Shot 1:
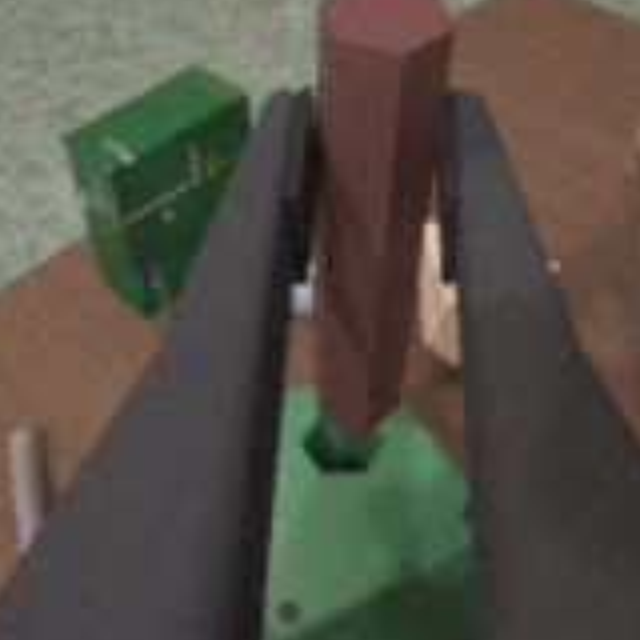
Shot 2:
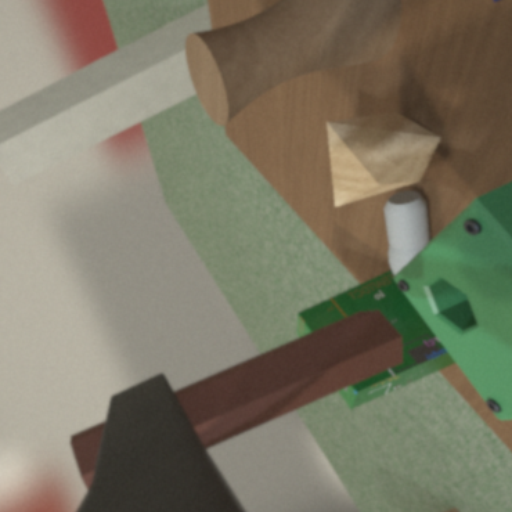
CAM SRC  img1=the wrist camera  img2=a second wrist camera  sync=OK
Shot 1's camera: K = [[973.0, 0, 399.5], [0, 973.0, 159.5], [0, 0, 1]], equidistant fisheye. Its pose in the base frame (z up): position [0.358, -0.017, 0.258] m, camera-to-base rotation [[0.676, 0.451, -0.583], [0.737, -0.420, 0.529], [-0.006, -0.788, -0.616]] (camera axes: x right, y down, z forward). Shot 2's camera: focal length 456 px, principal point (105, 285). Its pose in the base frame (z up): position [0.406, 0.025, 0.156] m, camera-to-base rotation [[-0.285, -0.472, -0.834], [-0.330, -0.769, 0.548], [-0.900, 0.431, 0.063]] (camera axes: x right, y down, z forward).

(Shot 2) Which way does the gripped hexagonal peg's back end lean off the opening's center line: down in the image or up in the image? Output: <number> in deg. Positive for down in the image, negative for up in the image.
-1
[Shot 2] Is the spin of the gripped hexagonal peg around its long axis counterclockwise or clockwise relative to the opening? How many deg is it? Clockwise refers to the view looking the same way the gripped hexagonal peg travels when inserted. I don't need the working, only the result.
clockwise, 18 deg
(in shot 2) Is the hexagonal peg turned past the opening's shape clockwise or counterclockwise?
clockwise
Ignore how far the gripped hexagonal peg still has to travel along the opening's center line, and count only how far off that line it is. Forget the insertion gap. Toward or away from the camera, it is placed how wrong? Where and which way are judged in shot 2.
Too much toward the camera
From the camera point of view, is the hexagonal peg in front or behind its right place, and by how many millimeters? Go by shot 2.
In front, 8.3 mm
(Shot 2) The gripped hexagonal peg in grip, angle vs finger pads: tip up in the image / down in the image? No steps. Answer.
down
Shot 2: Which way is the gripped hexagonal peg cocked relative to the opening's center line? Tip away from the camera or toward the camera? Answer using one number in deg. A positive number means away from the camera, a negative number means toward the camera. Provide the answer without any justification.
9
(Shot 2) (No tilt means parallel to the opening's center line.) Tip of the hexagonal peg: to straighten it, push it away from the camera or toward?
Toward
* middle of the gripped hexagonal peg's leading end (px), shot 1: (355, 395)
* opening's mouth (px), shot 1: (343, 440)
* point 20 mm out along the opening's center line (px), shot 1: (339, 388)
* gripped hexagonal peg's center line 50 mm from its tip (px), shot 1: (367, 245)
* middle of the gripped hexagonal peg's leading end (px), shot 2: (380, 335)
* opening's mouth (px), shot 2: (449, 305)
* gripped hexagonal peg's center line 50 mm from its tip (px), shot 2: (234, 399)
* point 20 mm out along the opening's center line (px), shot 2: (391, 331)
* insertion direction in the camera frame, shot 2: [0.90, -0.43, -0.06]
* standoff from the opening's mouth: 26.9 mm
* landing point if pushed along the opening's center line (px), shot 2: (463, 298)
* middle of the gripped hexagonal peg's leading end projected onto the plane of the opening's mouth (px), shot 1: (359, 465)
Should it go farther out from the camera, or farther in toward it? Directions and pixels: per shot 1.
Farther out from the camera, 7.6 mm.
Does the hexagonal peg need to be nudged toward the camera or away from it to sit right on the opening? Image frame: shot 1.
Away from it
